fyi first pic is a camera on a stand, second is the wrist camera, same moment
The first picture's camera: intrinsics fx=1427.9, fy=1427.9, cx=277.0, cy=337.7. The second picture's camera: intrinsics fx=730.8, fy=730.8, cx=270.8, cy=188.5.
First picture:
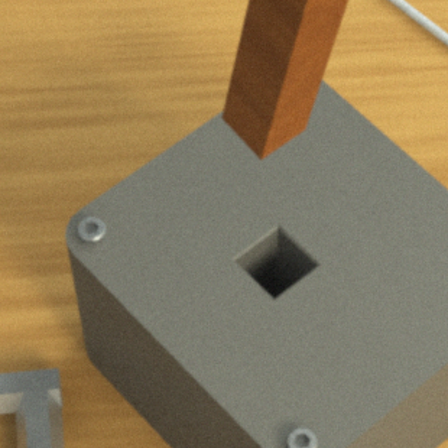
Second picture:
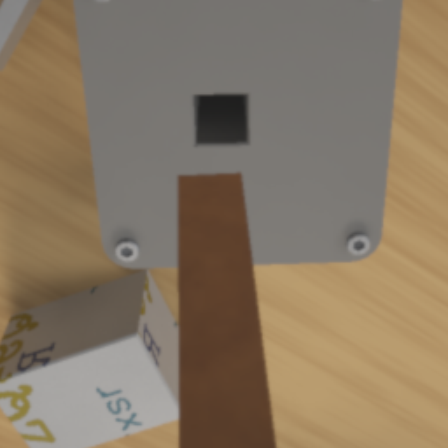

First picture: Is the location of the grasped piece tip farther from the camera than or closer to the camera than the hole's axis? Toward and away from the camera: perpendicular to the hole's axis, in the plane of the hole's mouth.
Farther

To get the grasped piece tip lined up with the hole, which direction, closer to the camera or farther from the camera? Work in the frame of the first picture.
Closer

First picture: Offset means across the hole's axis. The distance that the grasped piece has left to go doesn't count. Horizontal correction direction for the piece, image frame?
right

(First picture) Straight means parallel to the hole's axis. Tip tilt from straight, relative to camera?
4° away from the camera.

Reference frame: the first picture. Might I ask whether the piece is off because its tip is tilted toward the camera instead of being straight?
No
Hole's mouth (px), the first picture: (276, 262)
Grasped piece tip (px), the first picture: (263, 125)
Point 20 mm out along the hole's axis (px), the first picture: (279, 200)
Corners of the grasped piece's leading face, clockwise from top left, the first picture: (221, 119), (265, 89), (305, 130), (260, 161)
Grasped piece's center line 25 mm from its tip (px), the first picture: (289, 32)
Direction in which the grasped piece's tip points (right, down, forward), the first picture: [-0.16, 0.41, 0.90]
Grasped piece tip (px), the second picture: (210, 198)
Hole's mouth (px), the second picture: (221, 119)
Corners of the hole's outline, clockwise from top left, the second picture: (193, 95), (247, 94), (247, 143), (195, 144)
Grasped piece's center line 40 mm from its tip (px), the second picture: (224, 410)
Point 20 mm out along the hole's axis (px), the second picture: (221, 161)
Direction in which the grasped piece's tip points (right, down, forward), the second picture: [-0.11, -0.59, 0.80]
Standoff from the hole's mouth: 40 mm
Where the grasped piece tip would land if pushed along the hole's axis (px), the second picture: (212, 106)
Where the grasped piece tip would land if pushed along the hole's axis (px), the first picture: (258, 256)

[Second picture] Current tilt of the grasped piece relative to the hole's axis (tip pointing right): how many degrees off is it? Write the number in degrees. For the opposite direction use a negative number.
-3

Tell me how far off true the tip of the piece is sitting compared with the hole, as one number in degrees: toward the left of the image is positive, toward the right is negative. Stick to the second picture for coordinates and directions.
3°
